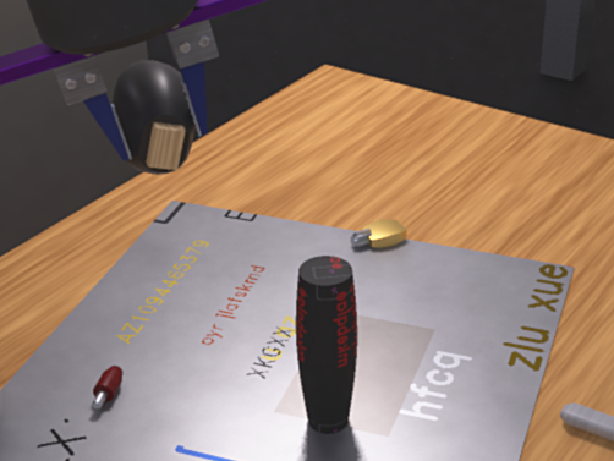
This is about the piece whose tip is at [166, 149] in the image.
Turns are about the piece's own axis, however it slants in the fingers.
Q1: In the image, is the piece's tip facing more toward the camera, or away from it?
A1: toward
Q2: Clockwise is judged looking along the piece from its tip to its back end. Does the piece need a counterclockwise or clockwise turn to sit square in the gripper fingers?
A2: counterclockwise
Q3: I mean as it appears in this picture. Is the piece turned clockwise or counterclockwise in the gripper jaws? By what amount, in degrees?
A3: 27° clockwise
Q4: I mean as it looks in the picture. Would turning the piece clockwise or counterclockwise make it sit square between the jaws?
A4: counterclockwise
